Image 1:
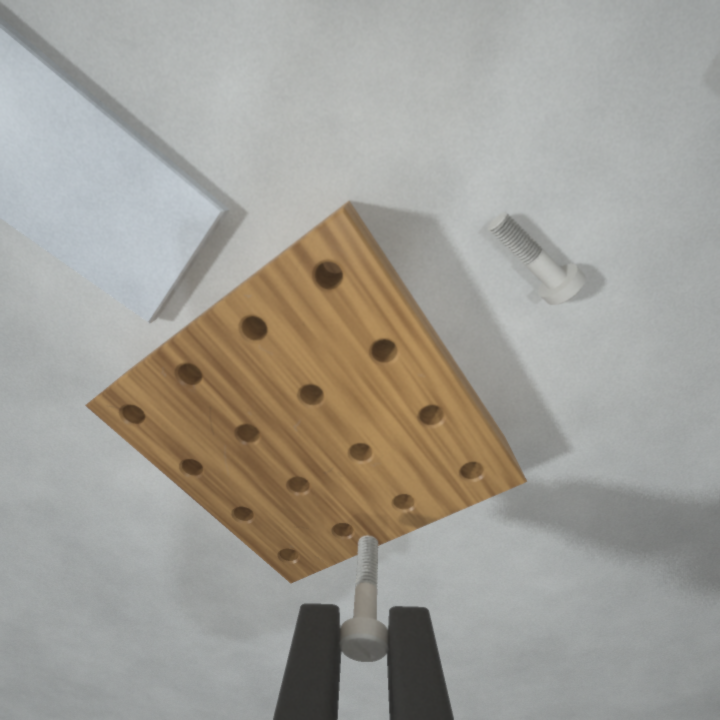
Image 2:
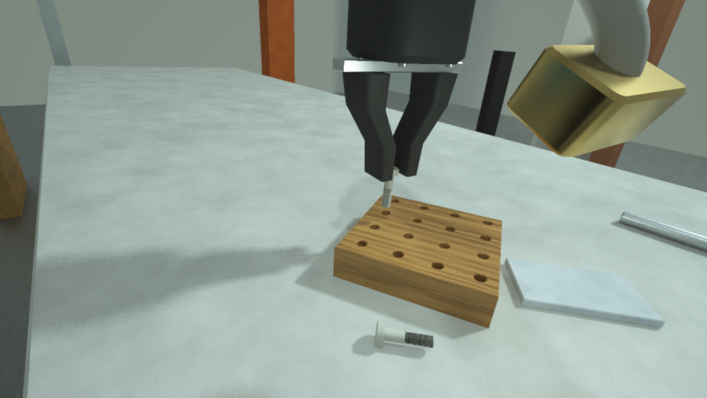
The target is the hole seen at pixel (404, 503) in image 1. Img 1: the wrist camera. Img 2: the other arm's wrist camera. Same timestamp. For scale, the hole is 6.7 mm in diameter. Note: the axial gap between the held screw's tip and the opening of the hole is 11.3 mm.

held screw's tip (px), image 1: [368, 541]
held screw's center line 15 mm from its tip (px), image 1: [366, 592]
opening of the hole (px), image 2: [374, 226]
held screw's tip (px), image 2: [385, 206]
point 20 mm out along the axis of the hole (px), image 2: [377, 200]
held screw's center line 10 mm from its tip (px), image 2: [387, 193]
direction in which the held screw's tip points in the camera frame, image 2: [-0.08, 0.91, 0.40]
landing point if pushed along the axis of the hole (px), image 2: [383, 220]
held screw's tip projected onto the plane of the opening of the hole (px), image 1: [368, 511]
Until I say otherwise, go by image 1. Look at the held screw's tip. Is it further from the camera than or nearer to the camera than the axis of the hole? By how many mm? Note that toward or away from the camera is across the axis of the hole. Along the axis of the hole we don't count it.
further, 3 mm
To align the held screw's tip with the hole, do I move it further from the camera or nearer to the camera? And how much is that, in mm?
nearer, 3 mm
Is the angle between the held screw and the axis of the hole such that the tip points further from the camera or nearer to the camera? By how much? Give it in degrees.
nearer, 1 degree
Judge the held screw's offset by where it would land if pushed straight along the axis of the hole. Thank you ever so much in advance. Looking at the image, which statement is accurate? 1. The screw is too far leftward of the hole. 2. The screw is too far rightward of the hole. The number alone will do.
1
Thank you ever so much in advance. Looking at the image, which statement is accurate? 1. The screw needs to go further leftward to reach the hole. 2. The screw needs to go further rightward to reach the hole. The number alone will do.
2
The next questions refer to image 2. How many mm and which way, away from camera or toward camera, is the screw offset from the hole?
10 mm away from the camera.
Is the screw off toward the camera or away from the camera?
away from the camera
